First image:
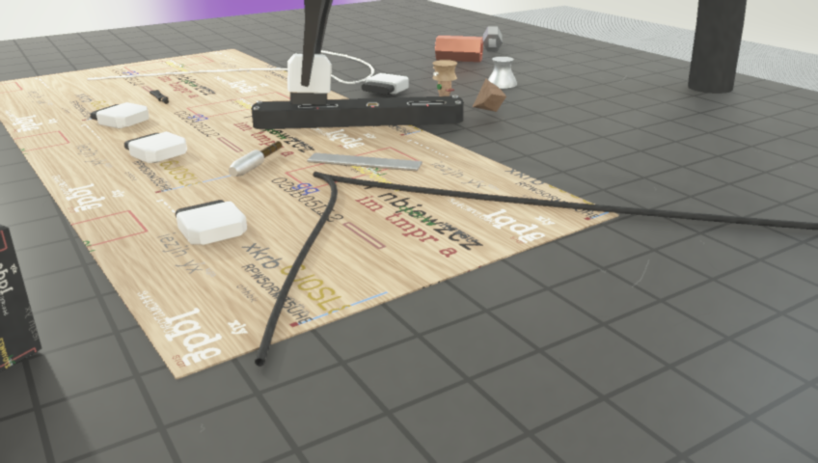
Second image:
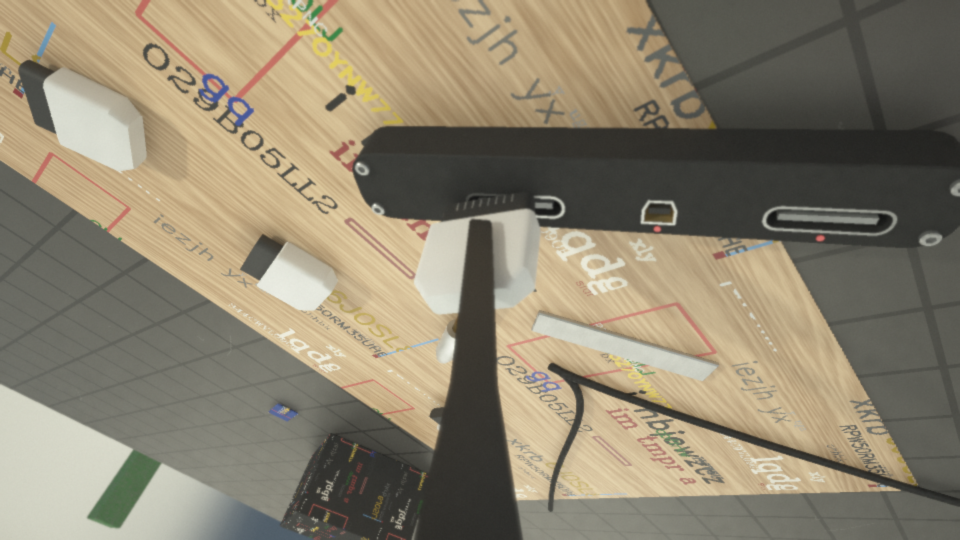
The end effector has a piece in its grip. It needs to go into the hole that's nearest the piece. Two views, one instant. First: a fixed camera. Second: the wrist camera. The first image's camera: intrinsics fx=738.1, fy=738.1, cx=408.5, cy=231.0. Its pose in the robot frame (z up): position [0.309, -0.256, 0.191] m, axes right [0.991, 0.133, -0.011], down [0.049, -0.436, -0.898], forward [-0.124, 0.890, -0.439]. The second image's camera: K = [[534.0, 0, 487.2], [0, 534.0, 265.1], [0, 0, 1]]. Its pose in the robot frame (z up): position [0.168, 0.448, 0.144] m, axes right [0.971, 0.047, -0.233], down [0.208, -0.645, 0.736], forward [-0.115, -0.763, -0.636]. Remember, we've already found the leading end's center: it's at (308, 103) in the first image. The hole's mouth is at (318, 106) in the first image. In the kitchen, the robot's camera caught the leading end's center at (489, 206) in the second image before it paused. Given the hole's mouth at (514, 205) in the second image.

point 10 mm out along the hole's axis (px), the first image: (317, 94)
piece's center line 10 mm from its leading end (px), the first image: (308, 91)
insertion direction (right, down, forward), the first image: [0.01, 0.90, 0.44]
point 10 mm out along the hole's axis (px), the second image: (507, 226)
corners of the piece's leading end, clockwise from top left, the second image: (441, 205), (531, 190), (537, 207), (449, 220)
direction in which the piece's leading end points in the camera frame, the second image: [0.13, -0.74, 0.66]
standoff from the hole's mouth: 2.2 mm
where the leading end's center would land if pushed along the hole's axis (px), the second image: (490, 201)
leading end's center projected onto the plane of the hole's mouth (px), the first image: (308, 105)

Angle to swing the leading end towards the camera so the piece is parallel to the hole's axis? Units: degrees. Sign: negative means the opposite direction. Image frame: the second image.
2.1

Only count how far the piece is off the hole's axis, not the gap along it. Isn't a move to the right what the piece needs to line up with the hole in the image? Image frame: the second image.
Yes

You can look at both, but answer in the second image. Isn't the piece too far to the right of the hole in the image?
No

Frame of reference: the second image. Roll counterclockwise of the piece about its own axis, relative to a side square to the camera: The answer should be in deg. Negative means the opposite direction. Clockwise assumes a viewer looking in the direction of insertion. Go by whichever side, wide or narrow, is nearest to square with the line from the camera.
26.9

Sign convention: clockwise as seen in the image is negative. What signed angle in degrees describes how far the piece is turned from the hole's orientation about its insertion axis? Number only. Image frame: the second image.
10.1

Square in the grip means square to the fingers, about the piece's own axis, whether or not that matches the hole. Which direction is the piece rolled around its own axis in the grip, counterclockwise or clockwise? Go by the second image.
counterclockwise
